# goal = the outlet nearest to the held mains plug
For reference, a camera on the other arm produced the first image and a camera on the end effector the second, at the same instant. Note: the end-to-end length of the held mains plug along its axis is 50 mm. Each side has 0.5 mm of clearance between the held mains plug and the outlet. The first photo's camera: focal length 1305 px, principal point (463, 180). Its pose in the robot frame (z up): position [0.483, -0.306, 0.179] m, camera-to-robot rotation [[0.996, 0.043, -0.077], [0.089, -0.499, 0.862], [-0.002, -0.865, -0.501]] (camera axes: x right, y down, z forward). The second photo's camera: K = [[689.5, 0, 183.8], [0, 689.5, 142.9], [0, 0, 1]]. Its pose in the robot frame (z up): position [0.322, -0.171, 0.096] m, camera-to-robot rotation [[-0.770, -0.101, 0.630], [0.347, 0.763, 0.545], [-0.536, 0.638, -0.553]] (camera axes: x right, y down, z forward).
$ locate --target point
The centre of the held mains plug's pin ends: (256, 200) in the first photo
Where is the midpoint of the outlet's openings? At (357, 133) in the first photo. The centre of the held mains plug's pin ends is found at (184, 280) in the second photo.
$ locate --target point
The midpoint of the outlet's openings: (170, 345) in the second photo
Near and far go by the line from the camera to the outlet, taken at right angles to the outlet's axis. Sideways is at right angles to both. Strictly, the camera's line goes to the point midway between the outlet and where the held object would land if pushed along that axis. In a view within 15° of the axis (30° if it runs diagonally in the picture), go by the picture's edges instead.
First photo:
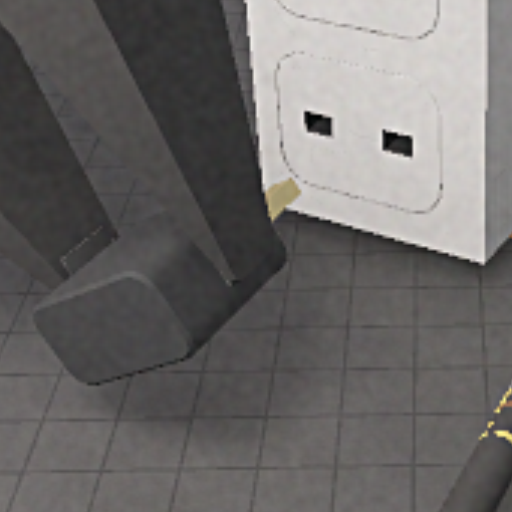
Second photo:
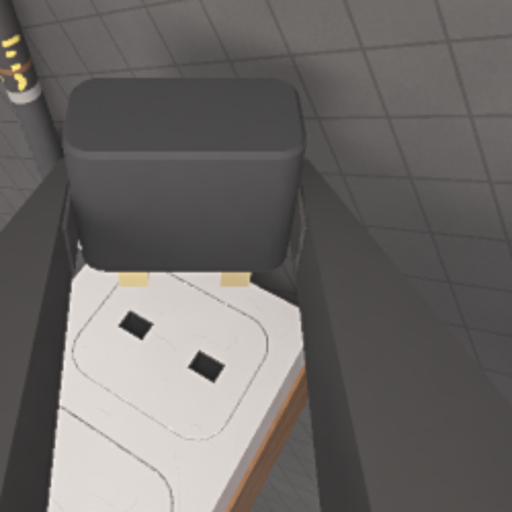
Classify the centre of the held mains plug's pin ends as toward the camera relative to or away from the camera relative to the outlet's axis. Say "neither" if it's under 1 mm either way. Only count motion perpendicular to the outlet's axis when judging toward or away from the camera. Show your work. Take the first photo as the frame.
The first photo: tip at (256, 200), outlet at (357, 133)
The second photo: tip at (184, 280), outlet at (170, 345)
Let g be the gap along the axis, d the offset away from the first photo's camera, and s the offset downward in the first photo
s ≈ -2.7 mm
In the first photo it looks 26.6 mm out along the axis: 0.67 g + 0.75 d = 26.6
In the second photo it looks 4.6 mm across the axis (right is positive): 1.0 d - 0.09 s = 4.6
Solving: g = 34.8 mm, d = 4.4 mm
Final answer: Away
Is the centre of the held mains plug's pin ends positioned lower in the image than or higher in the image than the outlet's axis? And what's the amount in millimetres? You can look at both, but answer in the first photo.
Higher, 2.7 mm
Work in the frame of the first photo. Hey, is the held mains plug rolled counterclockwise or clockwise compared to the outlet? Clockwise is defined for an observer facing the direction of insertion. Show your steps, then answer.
Across its tip, its midline runs from (251, 192) to (261, 207)
Matched to the outlet, that would run from (255, 192) to (257, 207)
So it's rolled about 32° counterclockwise
Final answer: Counterclockwise
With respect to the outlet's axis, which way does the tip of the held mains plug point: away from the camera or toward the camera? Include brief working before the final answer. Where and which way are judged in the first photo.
If it were straight, the held mains plug would be seen about 47° from end-on
It's seen about 49° from end-on
Its back end leans 49 - 47 = 2° away from the camera, so its tip points toward the camera
Final answer: Toward
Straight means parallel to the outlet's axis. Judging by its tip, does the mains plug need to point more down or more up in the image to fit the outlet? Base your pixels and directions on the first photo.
down
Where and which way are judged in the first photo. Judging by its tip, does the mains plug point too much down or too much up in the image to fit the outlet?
up
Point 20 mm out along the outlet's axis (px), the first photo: (312, 170)
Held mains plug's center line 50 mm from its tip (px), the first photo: (108, 333)
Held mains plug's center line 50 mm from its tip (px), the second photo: (184, 113)
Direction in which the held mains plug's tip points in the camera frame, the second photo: [0.00, 0.71, 0.71]
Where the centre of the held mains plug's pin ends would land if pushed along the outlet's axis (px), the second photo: (188, 351)
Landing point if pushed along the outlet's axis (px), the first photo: (340, 133)
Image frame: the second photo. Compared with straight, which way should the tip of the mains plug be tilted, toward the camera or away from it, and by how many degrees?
Away from the camera, 3°
